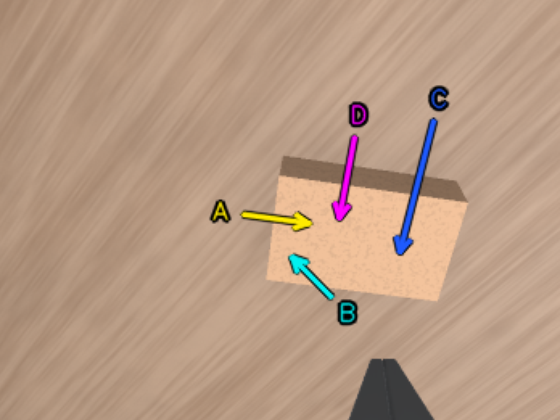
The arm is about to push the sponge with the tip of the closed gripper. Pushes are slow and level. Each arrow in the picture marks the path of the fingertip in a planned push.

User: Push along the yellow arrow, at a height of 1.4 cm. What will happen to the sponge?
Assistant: It slides along with almost no turn.
